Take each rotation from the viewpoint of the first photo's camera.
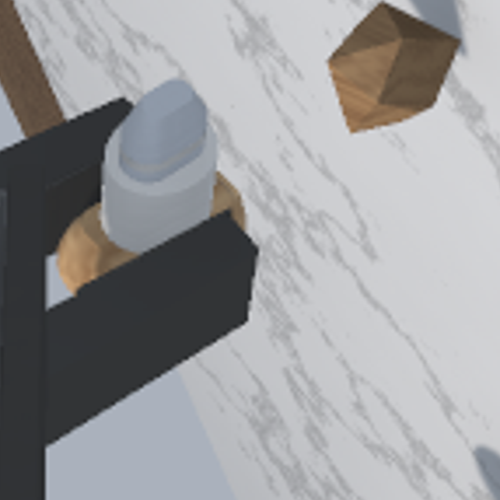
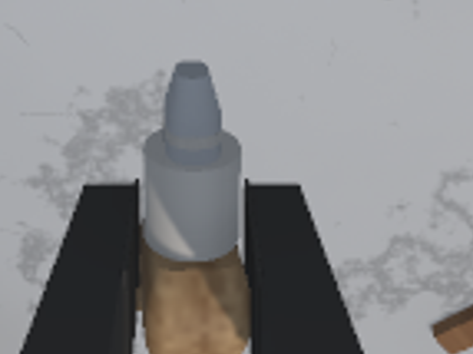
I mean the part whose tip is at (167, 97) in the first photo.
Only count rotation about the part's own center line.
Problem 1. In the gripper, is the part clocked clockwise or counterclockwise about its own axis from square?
Counterclockwise
